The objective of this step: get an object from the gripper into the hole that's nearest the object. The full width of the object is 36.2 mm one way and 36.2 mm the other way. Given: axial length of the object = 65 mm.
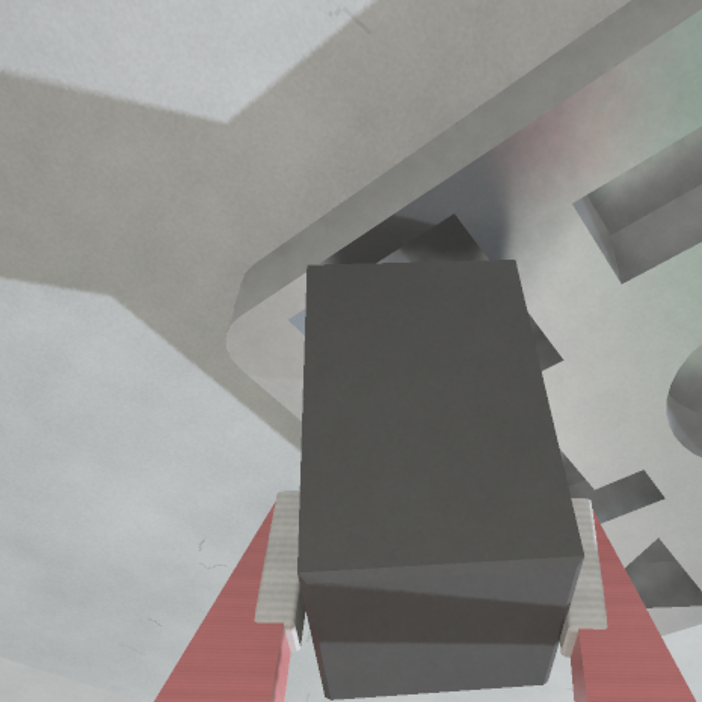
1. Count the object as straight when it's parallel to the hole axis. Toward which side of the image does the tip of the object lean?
Left

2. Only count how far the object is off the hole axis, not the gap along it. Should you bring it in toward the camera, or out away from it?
Out away from it

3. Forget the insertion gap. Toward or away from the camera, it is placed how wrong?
Too much toward the camera

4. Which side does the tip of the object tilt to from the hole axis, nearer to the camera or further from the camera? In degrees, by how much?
nearer, 1 degree

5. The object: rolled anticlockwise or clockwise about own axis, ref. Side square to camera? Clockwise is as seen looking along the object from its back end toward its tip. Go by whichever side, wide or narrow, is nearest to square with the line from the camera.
clockwise

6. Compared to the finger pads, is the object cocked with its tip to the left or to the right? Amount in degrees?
left, 6 degrees

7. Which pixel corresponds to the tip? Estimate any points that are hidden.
(412, 339)

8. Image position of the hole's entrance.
(429, 340)

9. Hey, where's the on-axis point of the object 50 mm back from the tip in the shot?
(432, 553)

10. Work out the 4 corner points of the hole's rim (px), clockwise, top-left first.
(287, 319), (454, 213), (564, 360), (410, 437)

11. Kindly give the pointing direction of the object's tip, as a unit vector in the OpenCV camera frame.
[-0.09, -0.79, 0.60]

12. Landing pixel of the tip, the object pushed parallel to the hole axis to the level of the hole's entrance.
(413, 321)
